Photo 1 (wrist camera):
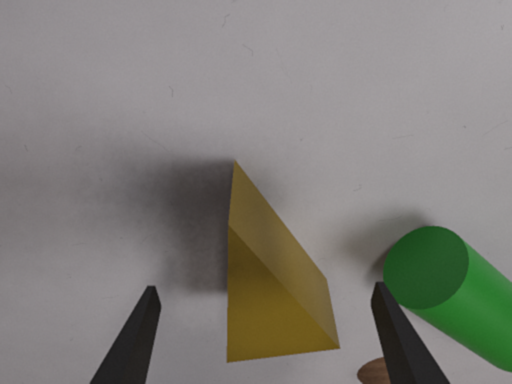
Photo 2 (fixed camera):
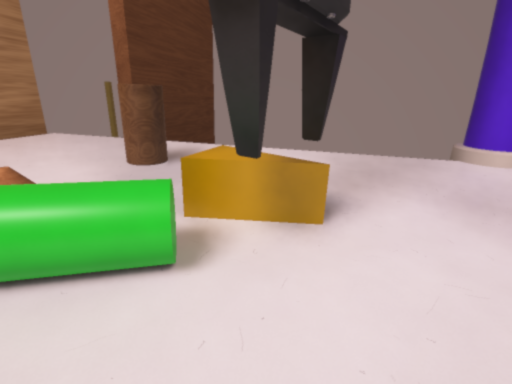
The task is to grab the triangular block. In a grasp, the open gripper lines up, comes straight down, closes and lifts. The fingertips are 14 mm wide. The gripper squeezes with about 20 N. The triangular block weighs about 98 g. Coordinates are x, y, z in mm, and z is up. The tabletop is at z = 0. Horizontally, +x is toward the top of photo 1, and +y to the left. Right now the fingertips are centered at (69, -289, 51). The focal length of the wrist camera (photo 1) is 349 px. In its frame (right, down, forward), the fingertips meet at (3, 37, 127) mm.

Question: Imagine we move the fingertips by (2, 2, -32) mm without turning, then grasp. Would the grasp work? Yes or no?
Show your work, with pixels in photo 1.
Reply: Open fingertips: (169, 229) and (349, 226)
Their height above the table: 19 mm
Way in: clear.
The fingers overlap it by 23 mm from their tips.
Width at the pads: 20 mm
Once gripped, the pads press on it about 20° from head-on.
Weight: about 98 g
Center of mass: (267, 283), 36 mm horizontally from the middle of where it's gripped
The pads can hold that.
Answer: Yes

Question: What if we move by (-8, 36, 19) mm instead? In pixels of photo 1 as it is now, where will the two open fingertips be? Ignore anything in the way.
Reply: (41, 356) and (273, 354)

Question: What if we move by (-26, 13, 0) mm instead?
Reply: (138, 333) and (328, 330)

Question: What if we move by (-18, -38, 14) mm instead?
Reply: (262, 356) and (479, 353)
